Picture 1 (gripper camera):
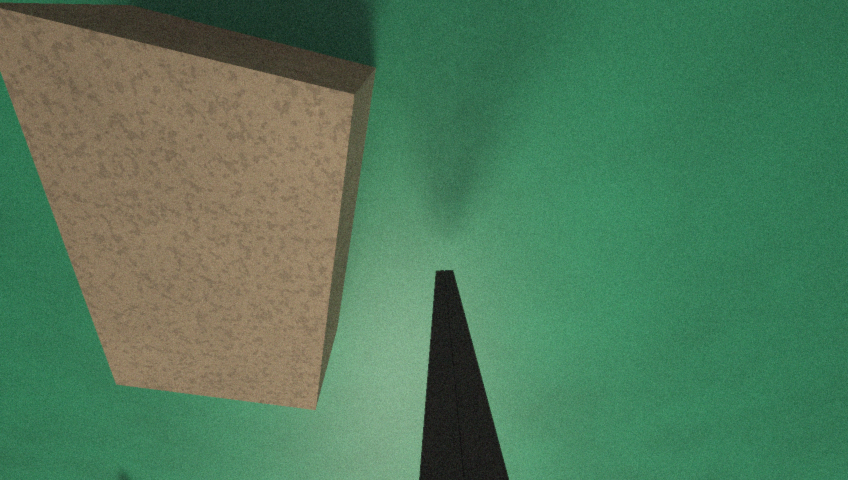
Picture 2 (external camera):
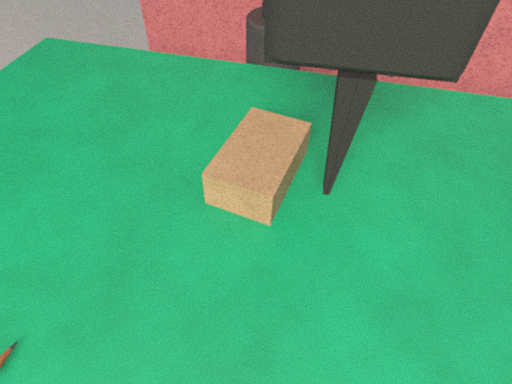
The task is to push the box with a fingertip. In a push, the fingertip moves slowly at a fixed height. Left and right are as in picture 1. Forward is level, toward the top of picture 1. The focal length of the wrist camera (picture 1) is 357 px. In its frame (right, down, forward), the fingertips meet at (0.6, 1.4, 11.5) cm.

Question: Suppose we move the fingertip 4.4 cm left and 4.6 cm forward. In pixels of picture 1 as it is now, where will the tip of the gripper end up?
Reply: (275, 143)

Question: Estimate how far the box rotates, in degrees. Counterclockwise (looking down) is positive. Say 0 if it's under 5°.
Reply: 26
